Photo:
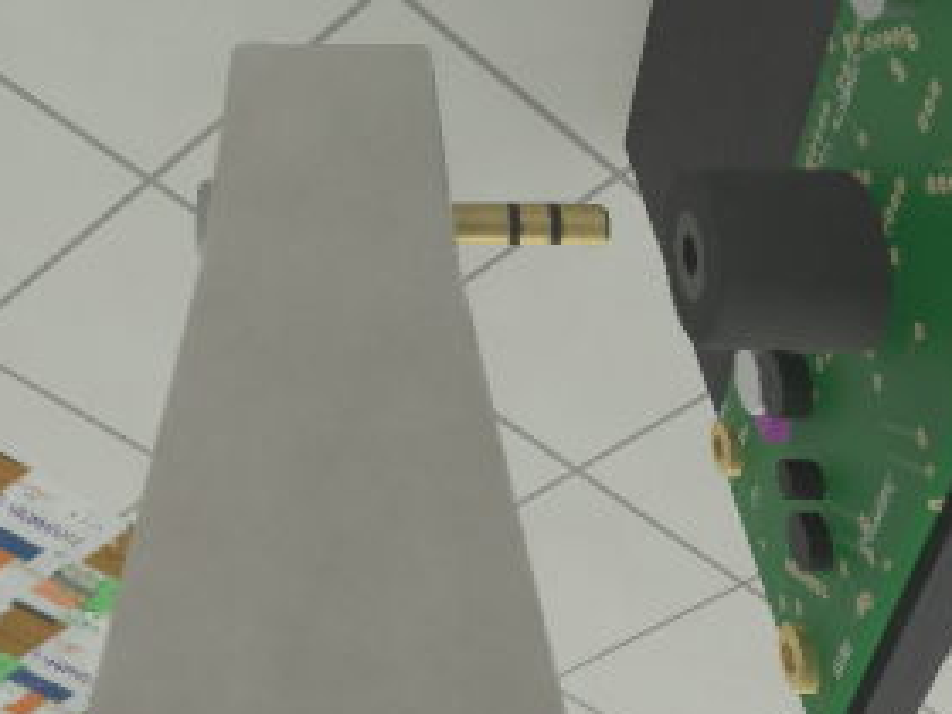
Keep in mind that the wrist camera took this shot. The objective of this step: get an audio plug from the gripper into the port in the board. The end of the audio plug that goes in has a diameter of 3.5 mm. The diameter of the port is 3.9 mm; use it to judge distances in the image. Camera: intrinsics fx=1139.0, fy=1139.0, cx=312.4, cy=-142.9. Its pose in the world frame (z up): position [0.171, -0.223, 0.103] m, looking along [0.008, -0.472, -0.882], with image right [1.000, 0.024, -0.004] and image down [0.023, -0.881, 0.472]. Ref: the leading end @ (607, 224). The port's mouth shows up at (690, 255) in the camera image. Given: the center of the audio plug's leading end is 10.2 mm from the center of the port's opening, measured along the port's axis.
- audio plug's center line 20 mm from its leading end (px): (375, 221)
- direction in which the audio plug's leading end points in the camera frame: [1.00, 0.01, -0.02]
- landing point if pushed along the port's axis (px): (724, 227)
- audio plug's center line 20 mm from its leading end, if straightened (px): (376, 219)
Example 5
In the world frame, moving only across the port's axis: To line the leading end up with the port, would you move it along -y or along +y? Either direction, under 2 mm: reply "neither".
-y
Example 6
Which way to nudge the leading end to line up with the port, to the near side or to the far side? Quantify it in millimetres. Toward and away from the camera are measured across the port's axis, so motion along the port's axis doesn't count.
far side, 9.8 mm
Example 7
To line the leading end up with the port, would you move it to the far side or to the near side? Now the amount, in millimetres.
far side, 9.8 mm
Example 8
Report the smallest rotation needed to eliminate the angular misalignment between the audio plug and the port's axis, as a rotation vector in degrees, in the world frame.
[0, 1, -1]
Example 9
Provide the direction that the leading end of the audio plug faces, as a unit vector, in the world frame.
[1.00, 0.03, 0.01]
